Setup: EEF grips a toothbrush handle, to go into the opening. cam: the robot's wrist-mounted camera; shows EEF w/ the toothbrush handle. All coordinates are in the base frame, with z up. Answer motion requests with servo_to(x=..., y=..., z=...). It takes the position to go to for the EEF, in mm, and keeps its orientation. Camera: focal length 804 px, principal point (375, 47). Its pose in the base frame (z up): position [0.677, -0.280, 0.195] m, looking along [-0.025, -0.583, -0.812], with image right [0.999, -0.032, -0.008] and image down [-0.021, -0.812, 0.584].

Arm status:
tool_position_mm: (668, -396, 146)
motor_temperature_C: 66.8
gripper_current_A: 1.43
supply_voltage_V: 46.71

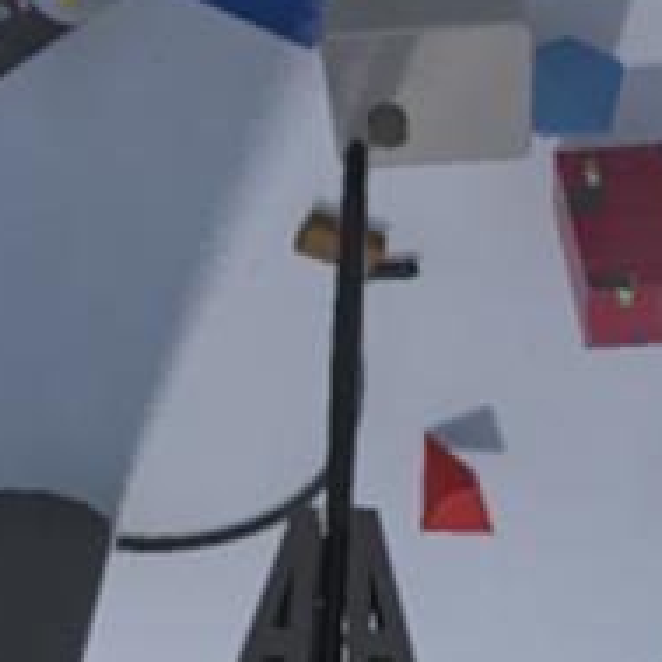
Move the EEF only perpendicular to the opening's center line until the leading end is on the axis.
servo_to(x=675, y=-390, z=146)
